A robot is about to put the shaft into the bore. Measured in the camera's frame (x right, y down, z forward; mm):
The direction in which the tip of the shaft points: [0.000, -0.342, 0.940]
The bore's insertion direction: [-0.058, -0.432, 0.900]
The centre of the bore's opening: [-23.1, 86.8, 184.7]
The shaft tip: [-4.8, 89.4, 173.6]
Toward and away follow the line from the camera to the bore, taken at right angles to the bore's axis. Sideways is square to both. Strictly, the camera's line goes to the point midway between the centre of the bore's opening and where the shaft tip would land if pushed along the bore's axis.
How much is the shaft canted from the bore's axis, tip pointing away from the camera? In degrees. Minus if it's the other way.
6
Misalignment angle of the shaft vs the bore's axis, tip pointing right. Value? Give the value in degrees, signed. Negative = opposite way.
4
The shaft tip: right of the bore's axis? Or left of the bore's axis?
right
